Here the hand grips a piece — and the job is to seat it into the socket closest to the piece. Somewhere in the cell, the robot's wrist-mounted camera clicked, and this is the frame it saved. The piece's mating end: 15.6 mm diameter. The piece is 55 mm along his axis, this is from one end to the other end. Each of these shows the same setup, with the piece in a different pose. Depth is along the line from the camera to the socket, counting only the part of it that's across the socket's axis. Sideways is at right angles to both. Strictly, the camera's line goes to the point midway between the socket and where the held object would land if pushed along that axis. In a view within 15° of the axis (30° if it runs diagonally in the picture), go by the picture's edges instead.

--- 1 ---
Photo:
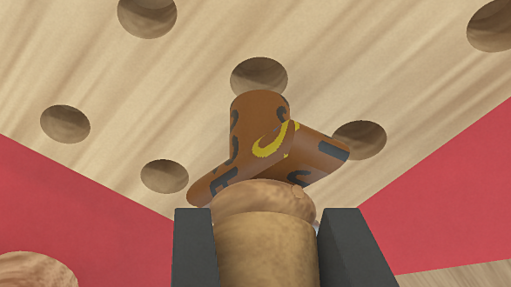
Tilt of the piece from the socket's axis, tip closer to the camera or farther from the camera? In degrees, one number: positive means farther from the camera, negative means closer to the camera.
-15

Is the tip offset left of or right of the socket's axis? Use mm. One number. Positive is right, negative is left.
-0.2

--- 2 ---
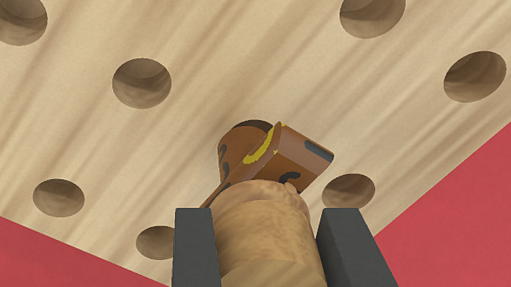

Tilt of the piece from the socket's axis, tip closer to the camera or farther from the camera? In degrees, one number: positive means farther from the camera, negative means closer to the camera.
3

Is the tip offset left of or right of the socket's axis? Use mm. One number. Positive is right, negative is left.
-2.2

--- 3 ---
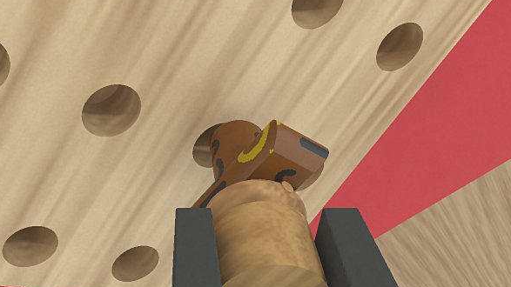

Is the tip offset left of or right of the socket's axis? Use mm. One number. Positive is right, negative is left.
5.0

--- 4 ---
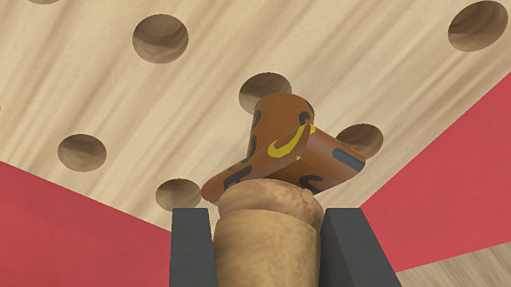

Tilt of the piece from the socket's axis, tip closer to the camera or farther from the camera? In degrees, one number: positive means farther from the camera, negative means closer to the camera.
-12

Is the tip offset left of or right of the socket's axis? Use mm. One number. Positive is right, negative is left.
3.8

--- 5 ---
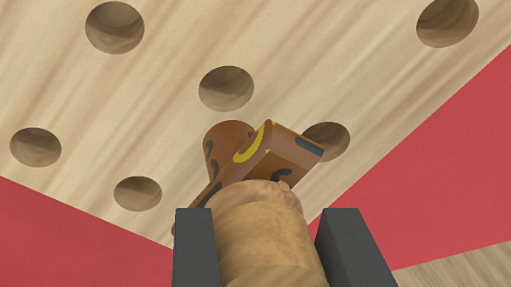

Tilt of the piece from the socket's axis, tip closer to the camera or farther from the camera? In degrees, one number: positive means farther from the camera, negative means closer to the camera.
-1

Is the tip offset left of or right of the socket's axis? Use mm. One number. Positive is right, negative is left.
-2.0
